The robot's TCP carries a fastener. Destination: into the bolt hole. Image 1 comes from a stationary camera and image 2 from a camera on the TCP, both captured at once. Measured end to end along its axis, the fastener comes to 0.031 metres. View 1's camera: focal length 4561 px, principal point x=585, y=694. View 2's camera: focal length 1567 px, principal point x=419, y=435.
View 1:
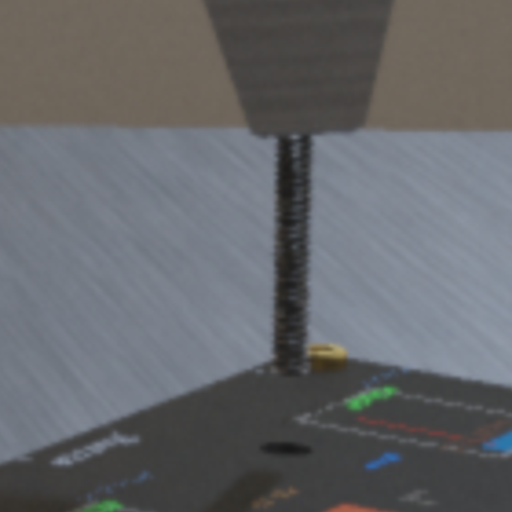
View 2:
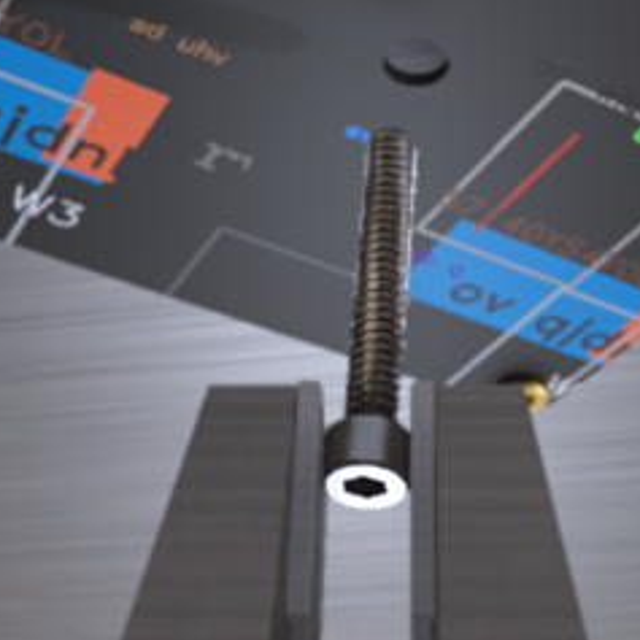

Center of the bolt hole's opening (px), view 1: x=285, y=449
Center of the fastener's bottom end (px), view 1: x=290, y=371
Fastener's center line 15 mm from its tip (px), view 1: x=292, y=227
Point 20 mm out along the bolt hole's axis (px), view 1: x=296, y=257
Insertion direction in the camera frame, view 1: [-0.07, 0.95, 0.30]
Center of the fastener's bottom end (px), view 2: x=392, y=143
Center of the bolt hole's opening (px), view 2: x=416, y=63
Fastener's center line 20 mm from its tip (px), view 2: x=376, y=350
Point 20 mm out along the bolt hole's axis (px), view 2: x=411, y=262
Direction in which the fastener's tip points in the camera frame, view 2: [0.05, -0.85, 0.53]
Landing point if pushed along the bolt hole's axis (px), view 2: x=395, y=62
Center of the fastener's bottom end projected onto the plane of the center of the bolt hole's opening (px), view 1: x=285, y=453
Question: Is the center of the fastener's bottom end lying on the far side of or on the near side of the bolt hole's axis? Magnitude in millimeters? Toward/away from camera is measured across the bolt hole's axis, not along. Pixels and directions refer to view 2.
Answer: 0.1 mm to the near side
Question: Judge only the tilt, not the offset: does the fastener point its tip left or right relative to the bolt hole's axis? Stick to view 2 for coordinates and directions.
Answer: Right
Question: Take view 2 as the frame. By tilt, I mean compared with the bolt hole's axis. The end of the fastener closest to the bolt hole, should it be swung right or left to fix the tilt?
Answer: It should be swung left.
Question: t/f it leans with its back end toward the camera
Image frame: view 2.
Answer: true
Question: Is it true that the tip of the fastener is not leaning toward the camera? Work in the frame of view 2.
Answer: Yes
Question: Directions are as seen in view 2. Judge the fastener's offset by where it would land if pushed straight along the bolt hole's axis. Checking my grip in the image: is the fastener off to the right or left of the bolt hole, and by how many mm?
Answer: Left, 1.7 mm
